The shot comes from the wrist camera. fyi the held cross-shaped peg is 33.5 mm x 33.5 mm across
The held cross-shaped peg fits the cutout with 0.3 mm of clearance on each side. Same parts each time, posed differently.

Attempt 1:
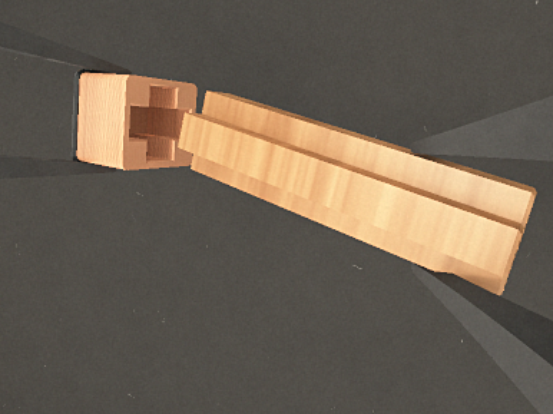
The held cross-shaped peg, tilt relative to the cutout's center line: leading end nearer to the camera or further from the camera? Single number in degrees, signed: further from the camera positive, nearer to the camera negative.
-2

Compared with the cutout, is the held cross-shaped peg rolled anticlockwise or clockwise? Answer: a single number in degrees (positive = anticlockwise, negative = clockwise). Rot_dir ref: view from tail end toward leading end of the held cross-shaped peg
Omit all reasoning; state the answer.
0

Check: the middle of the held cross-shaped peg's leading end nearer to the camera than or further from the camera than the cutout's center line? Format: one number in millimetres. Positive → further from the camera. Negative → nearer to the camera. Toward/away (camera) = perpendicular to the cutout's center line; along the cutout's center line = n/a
-2.6

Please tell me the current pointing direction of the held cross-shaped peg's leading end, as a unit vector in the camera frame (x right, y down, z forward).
[-0.86, -0.30, 0.43]

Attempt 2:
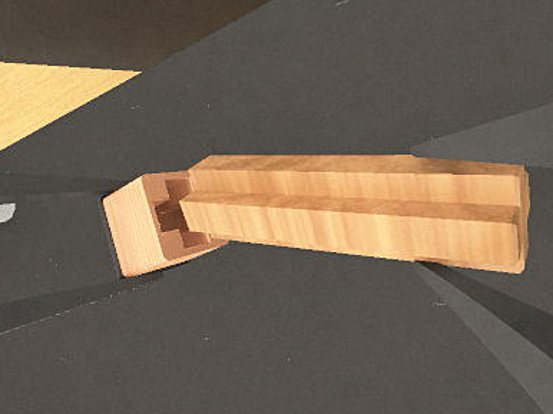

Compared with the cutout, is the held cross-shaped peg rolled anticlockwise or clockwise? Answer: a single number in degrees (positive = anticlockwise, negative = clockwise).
22

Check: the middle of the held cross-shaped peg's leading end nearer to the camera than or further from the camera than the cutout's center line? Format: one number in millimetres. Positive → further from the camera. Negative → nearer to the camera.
-8.0

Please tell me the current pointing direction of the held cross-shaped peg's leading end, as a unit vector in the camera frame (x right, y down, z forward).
[-0.87, 0.00, 0.50]

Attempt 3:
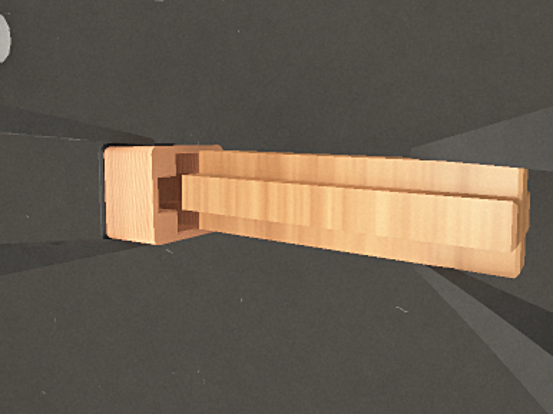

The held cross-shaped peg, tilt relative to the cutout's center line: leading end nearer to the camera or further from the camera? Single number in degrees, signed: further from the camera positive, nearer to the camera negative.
-1

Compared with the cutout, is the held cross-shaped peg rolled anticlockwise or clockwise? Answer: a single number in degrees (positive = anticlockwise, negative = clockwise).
0

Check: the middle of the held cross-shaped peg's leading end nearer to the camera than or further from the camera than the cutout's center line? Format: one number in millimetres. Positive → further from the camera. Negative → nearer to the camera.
2.4

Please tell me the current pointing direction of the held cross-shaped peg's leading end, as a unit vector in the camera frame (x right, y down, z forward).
[-0.87, -0.04, 0.49]

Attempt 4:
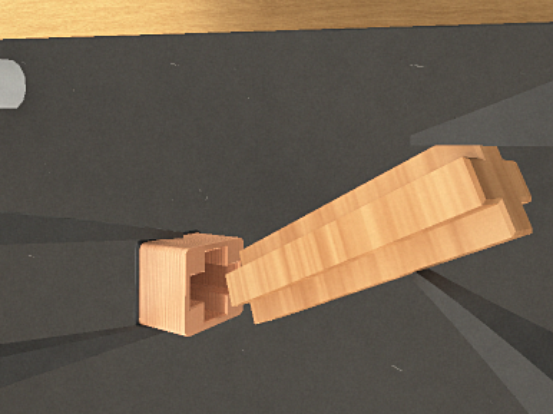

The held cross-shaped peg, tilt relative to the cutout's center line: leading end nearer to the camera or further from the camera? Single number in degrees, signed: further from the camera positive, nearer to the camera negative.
22

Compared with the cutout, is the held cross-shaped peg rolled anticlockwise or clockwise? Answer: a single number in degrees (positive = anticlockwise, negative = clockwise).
-5

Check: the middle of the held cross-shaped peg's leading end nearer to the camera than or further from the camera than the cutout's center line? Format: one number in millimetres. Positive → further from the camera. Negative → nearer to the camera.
-1.4

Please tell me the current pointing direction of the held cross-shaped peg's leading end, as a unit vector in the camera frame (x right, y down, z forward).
[-0.65, 0.42, 0.63]

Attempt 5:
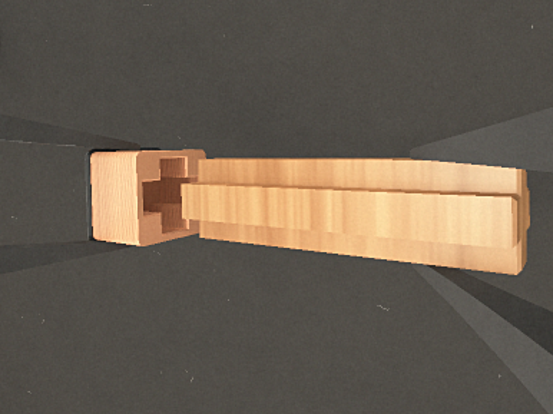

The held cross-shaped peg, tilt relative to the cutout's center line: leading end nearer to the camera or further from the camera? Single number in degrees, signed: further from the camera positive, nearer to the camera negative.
0

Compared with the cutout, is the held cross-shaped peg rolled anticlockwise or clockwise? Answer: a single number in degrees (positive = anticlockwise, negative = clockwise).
0

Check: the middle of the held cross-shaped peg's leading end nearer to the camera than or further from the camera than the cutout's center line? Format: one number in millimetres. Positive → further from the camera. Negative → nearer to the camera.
0.0

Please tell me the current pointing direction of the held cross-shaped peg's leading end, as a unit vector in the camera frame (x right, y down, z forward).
[-0.87, 0.00, 0.50]

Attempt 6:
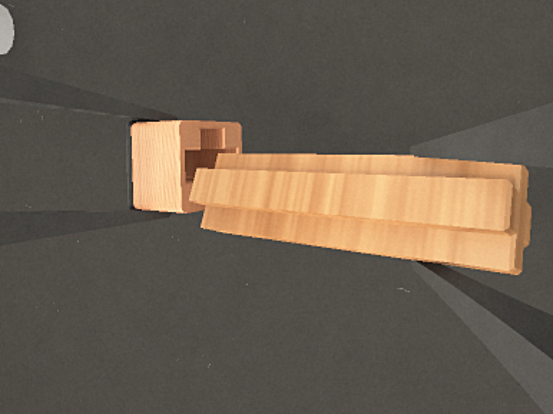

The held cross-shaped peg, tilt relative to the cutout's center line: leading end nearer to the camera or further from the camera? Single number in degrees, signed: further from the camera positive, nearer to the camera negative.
4

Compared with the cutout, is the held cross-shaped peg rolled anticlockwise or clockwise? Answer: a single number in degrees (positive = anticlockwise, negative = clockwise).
-19

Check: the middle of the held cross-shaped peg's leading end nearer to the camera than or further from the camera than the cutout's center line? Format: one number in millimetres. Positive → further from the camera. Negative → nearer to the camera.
-4.3

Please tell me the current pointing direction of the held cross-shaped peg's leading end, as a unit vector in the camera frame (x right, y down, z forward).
[-0.83, -0.01, 0.55]

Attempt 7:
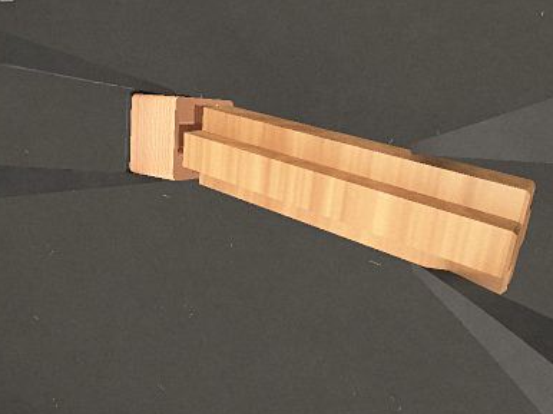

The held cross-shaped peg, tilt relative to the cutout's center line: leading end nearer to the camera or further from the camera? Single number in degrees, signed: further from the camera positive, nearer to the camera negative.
-1

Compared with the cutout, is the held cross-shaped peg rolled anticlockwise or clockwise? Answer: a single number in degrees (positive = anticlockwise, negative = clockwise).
6

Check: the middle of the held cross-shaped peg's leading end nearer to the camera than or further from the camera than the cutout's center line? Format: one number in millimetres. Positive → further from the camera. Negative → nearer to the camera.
-26.7

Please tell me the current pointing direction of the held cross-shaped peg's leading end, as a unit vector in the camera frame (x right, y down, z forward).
[-0.85, -0.24, 0.47]

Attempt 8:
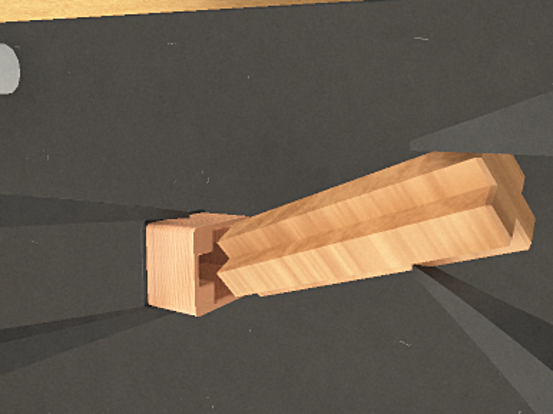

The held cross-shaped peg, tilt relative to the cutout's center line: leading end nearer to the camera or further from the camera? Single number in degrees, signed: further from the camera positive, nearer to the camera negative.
17

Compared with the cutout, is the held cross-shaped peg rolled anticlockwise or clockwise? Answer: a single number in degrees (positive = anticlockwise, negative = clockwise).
29

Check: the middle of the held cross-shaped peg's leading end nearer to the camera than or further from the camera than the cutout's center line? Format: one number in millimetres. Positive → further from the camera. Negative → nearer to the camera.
-3.2

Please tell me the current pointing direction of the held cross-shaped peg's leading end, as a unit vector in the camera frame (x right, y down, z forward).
[-0.71, 0.30, 0.63]
